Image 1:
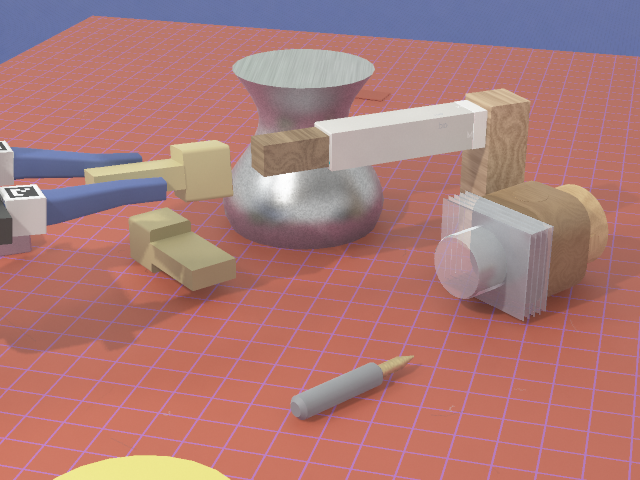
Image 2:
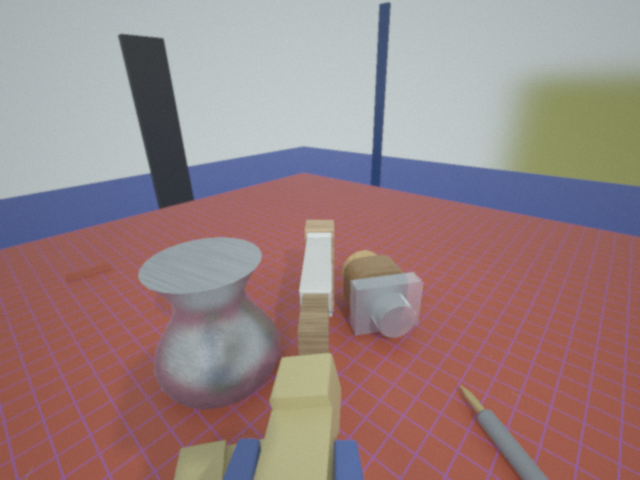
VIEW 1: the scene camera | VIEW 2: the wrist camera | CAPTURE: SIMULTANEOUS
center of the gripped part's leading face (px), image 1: (224, 167)
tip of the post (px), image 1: (257, 156)
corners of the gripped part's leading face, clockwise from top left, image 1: (215, 139), (229, 145), (233, 196), (219, 189)
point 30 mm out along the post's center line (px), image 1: (198, 165)
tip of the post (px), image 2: (313, 343)
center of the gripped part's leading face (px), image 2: (311, 374)
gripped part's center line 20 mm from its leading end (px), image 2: (305, 412)
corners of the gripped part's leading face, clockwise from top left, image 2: (280, 357), (331, 352), (341, 390), (293, 394)
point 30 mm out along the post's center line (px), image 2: (310, 392)
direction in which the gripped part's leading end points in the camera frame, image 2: [0.10, -0.42, 0.90]
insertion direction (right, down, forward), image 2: [0.02, -0.41, 0.91]
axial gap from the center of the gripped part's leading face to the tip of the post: 16.9 mm
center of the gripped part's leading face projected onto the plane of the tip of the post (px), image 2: (313, 348)
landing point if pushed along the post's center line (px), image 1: (257, 162)
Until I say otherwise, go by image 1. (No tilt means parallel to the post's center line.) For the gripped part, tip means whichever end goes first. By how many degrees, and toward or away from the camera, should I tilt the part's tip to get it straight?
4.2 degrees, away from the camera.
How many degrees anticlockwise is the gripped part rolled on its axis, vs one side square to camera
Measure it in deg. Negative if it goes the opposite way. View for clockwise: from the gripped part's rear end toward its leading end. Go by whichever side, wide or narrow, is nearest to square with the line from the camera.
-9.6
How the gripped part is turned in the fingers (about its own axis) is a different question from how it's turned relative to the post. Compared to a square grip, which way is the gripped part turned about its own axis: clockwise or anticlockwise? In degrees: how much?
11.7° anticlockwise
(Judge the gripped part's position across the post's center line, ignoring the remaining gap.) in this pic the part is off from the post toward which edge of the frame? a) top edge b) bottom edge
b
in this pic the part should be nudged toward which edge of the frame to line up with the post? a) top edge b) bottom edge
a
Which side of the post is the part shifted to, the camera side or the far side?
The far side, 1.4 mm.
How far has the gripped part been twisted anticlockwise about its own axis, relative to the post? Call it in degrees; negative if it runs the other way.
11.7
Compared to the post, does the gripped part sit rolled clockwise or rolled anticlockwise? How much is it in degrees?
11.7° anticlockwise
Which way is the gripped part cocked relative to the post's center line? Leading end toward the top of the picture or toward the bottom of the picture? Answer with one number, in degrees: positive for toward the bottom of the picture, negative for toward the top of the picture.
1.5
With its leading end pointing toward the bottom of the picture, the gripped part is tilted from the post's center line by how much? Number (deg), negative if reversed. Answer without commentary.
1.5
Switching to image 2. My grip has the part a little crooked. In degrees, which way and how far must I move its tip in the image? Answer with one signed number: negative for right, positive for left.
4.4°
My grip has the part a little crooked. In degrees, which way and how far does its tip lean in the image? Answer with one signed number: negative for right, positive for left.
-4.4°
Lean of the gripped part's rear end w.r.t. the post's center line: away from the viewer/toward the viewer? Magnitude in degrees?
0.5° away
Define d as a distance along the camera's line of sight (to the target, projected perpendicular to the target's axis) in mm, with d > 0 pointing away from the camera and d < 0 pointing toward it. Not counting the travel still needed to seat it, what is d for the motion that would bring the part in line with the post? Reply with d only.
-3.2
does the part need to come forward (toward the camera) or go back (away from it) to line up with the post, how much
forward, 3.2 mm
